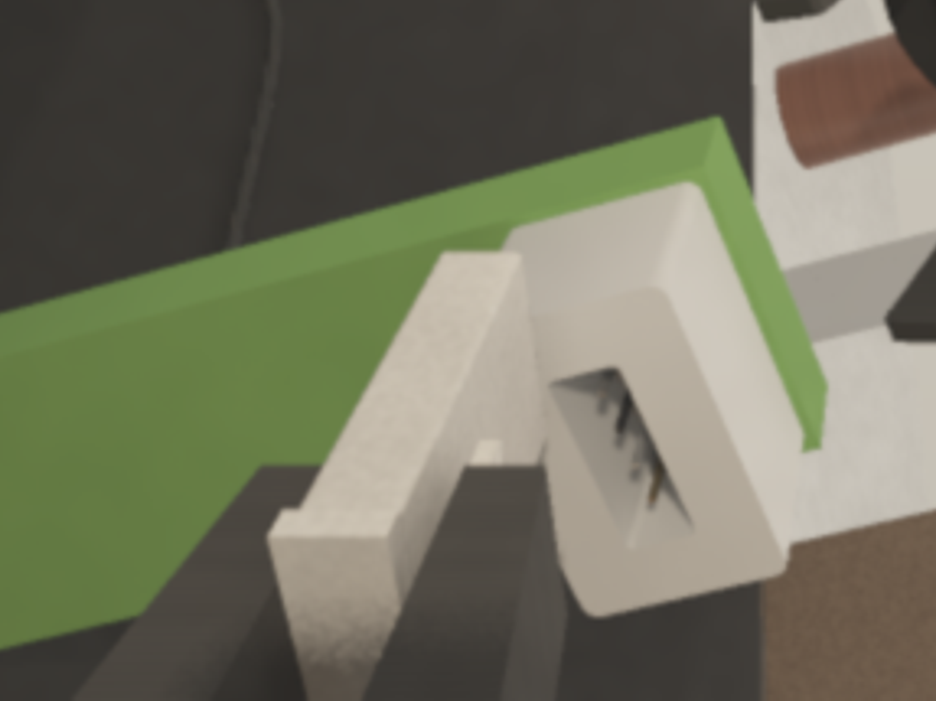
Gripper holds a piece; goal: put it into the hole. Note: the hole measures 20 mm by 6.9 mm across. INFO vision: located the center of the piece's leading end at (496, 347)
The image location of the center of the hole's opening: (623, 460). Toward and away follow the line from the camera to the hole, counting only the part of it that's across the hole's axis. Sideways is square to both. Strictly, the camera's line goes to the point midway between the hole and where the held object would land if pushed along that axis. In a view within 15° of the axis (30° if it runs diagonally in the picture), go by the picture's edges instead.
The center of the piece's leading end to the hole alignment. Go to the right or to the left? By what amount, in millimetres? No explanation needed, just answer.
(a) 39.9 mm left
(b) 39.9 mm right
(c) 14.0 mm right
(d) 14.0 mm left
c
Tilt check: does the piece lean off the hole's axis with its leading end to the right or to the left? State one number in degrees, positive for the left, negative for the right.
1
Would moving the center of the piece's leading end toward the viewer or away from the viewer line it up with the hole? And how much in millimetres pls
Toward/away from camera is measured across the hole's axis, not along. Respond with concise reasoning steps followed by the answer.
Leading end at (496, 347), hole at (623, 460)
Gap along the axis ≈ 3.0 mm
Pushed straight in, it lands at (506, 324)
Its miss has a component of 91.8 px toward the viewer
Scale that way ≈ 9.06 px/mm
Offset = 91.8 / 9.06 = 10.1 mm
=> 10.1 mm away
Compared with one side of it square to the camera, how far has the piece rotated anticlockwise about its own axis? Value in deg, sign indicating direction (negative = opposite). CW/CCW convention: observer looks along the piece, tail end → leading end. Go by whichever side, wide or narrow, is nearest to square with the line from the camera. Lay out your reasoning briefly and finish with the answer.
Across its leading end, its midline runs from (456, 347) to (535, 347)
Square to the camera, that would run from (458, 333) to (533, 360)
So it's rolled about 26° anticlockwise
=> 26
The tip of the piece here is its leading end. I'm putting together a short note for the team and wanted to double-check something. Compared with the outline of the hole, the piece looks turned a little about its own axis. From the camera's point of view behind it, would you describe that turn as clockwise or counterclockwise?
Clockwise
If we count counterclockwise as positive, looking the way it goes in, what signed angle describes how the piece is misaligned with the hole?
-17°
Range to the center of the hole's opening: 13.1 cm
